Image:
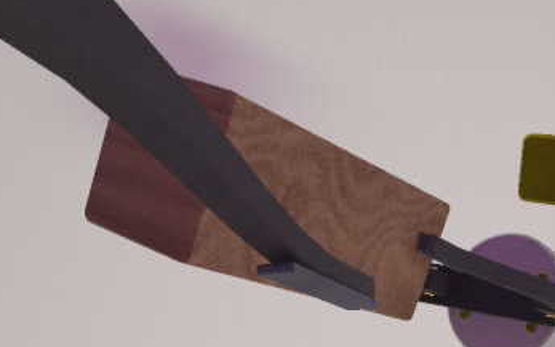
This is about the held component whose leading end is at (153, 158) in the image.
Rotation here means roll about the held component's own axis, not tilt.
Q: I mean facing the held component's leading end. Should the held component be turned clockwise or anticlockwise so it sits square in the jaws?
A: Anticlockwise
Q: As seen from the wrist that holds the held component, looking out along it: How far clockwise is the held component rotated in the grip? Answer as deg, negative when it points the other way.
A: -9
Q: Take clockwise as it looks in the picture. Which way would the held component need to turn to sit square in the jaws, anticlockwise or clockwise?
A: Anticlockwise
